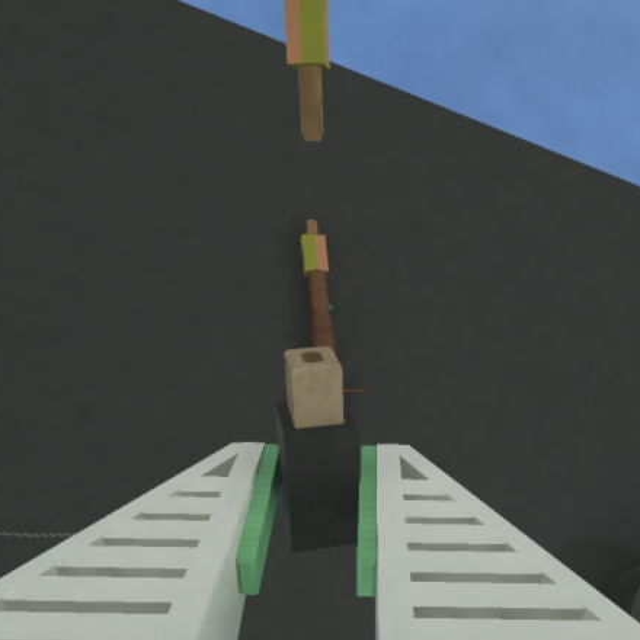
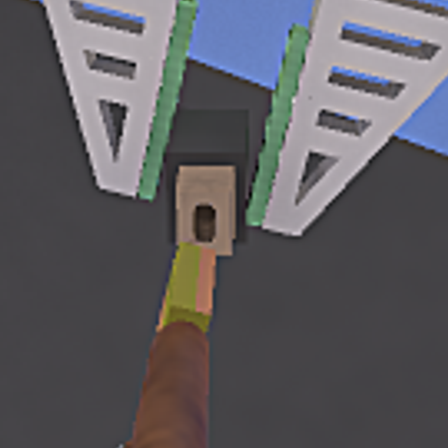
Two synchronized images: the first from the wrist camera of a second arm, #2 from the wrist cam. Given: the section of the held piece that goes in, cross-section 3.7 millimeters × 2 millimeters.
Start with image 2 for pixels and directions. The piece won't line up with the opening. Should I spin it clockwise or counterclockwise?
Spin it 15° counterclockwise.
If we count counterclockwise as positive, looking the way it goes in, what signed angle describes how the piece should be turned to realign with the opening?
15°
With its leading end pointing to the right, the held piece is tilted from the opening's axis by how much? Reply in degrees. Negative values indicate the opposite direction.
0
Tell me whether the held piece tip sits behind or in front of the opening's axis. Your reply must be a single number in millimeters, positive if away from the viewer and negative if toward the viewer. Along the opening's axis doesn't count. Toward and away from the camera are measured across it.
-6
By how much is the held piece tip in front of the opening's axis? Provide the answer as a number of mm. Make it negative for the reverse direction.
6
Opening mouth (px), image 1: [312, 356]
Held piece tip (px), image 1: [312, 140]
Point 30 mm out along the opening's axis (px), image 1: [298, 81]
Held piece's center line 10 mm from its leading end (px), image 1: [307, 25]
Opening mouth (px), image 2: [204, 223]
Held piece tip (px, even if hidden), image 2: [190, 256]
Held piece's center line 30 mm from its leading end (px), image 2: [173, 410]
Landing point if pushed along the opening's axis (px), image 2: [200, 168]
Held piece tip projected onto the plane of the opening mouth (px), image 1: [322, 372]
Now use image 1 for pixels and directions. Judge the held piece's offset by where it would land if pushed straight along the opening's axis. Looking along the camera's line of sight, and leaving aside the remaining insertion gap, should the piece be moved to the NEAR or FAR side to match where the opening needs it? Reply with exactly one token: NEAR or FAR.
FAR
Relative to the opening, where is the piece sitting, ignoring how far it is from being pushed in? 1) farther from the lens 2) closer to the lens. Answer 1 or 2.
2
